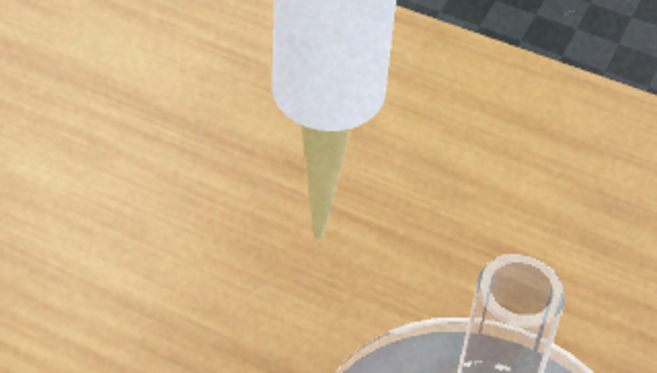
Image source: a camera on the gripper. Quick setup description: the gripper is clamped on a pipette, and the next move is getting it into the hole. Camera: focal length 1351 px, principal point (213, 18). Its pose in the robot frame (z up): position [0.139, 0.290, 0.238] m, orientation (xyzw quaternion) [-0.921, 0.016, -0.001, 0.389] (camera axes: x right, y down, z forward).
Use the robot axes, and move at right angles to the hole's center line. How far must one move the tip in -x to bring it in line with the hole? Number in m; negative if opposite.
-0.0272

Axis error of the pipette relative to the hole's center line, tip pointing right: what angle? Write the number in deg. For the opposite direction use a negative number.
0

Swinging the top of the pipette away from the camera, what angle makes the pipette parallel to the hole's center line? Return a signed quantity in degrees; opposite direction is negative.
0

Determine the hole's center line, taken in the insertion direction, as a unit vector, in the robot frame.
[0.00, 0.00, -1.00]

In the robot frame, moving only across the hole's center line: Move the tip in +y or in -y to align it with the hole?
-y

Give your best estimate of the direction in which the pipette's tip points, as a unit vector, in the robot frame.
[0.00, 0.00, -1.00]

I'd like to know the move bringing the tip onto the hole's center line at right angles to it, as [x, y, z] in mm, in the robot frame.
[27.2, -1.9, 0.0]

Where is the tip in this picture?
(318, 234)

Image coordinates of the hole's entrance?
(521, 288)

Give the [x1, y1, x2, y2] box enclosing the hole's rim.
[489, 262, 553, 314]

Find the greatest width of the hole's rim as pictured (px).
65 px

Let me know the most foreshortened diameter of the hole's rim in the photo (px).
51 px

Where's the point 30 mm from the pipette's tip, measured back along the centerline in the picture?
(329, 72)

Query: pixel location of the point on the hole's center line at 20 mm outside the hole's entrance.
(545, 193)

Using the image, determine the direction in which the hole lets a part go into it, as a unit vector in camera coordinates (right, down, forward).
[0.01, 0.72, 0.70]

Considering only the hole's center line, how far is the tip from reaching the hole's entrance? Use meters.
0.0106 m

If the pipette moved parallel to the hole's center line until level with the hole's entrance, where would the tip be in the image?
(315, 282)

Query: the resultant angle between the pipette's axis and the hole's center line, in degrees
0°
